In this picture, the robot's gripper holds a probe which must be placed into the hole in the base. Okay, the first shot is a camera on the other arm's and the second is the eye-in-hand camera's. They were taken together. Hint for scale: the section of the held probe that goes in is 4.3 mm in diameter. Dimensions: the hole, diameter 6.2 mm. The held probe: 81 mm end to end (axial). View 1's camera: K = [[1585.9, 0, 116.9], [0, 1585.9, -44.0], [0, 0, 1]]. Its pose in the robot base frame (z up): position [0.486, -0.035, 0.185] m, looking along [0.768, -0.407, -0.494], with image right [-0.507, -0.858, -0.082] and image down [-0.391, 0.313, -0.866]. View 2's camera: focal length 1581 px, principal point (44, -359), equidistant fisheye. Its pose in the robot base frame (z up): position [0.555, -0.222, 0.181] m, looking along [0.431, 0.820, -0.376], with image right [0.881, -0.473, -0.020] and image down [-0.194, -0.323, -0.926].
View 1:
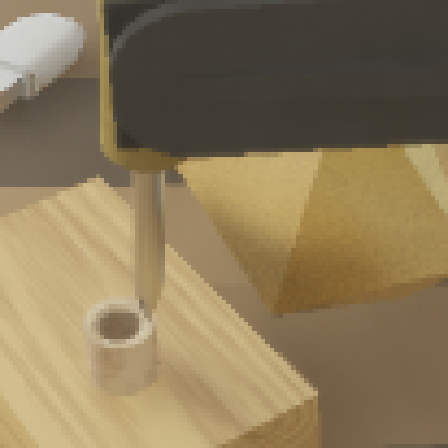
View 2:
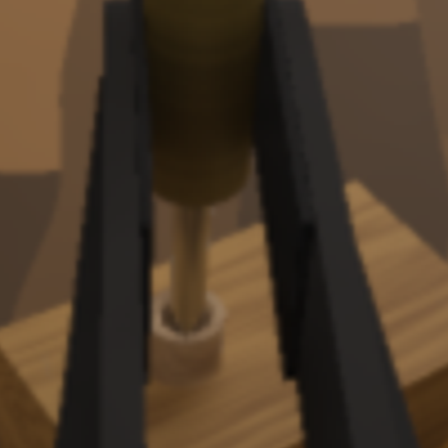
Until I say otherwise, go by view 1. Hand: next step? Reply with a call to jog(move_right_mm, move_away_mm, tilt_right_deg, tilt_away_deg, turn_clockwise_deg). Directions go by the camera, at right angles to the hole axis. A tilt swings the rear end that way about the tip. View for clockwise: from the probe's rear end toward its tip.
jog(-4.0, 0.4, -4, 0, 0)
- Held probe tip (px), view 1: (148, 320)
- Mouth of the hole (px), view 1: (119, 322)
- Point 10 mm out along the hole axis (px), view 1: (113, 265)
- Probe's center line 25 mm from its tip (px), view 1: (148, 173)
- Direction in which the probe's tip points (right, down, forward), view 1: [0.01, 0.87, 0.50]
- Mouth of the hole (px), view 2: (185, 313)
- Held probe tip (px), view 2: (185, 335)
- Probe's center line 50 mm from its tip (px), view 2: (201, 29)
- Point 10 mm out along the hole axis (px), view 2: (188, 257)
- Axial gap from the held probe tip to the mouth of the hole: 0 mm
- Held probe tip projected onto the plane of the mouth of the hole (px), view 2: (185, 336)
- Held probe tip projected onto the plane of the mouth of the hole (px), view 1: (148, 321)
